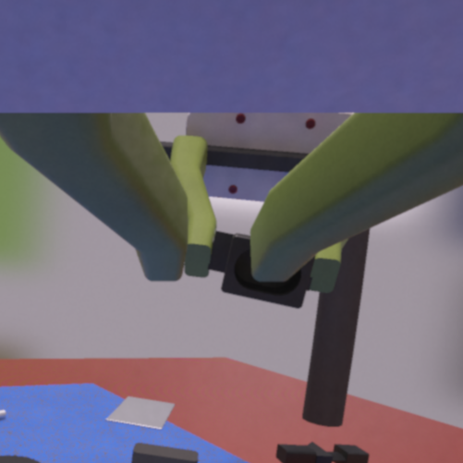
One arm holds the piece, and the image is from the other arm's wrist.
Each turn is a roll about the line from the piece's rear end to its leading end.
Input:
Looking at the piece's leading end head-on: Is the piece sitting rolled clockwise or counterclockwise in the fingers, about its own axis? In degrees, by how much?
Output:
5 degrees clockwise
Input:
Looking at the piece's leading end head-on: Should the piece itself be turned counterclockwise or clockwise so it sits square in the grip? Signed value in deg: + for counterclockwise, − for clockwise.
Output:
5
